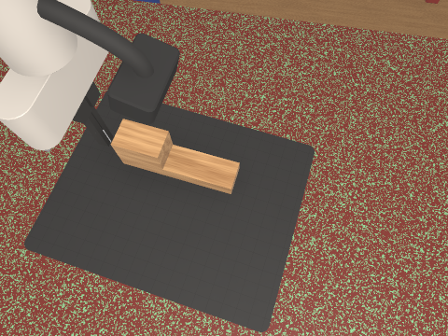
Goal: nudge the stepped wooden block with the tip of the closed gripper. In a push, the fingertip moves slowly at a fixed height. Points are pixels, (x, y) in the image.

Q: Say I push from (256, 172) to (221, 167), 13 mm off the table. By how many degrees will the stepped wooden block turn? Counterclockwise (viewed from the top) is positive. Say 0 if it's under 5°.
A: 0
